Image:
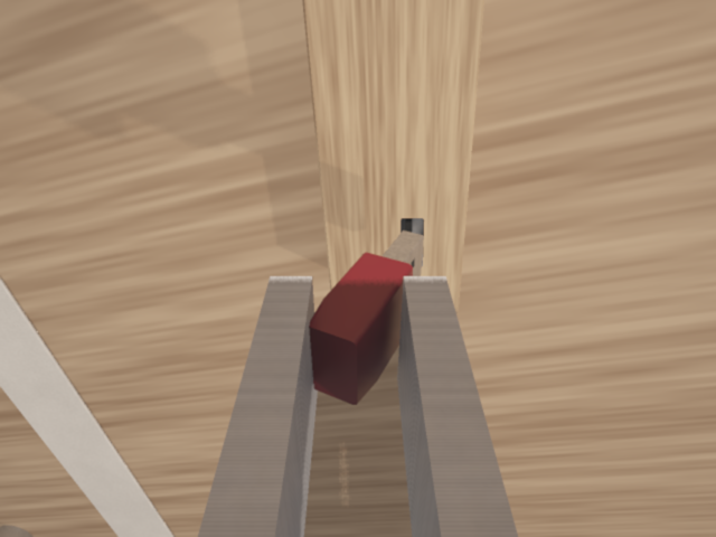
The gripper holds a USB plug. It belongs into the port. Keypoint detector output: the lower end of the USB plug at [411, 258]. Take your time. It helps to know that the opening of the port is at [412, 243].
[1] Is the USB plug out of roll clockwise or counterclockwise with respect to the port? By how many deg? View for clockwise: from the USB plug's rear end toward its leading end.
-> Clockwise, 2.7°
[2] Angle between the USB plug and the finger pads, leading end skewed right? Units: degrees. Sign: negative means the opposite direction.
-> 26.7
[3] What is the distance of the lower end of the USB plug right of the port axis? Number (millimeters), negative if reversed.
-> 0
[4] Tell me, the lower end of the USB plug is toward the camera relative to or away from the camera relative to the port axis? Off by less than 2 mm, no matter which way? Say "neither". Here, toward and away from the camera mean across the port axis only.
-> Toward
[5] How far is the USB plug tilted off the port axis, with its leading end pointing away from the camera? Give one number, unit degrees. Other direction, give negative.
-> -1.7
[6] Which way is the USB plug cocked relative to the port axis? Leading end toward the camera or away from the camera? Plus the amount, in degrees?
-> Toward, 1.7°
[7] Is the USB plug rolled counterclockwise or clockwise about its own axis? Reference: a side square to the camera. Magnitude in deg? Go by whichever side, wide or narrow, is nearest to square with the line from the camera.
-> Counterclockwise, 26.3°
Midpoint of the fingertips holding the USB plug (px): [357, 324]
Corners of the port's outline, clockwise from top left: [400, 217], [424, 218], [422, 267], [400, 266]
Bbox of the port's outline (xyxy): [400, 217, 424, 267]
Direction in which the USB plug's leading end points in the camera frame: [0.45, -0.52, 0.73]
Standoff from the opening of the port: 11 mm
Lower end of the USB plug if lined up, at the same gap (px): [410, 269]
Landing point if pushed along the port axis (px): [412, 232]
